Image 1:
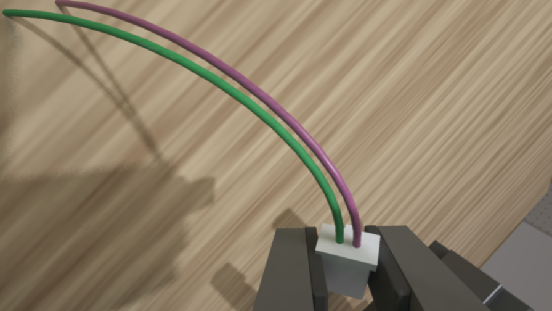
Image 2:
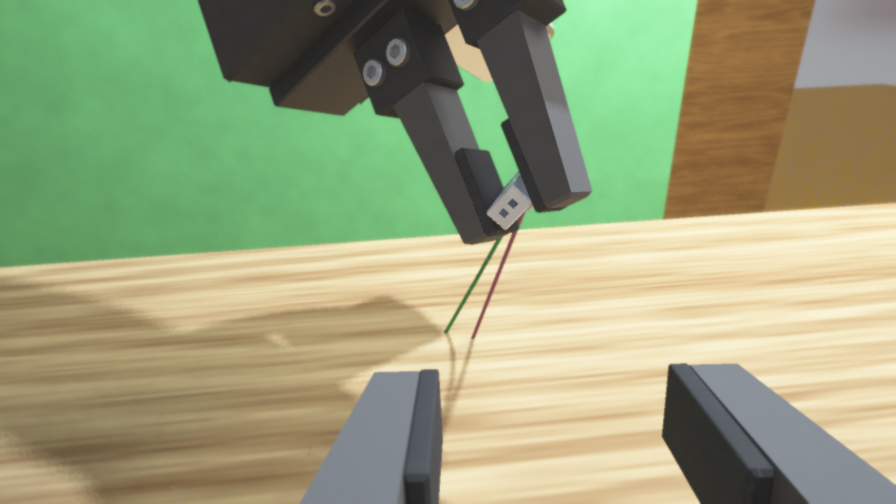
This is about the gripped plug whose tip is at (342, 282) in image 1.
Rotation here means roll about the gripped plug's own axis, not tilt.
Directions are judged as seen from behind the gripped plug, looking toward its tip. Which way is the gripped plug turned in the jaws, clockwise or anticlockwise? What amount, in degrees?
17.8 degrees clockwise
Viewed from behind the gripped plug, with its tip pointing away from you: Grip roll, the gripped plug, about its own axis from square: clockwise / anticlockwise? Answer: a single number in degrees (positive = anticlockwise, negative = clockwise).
-17.8
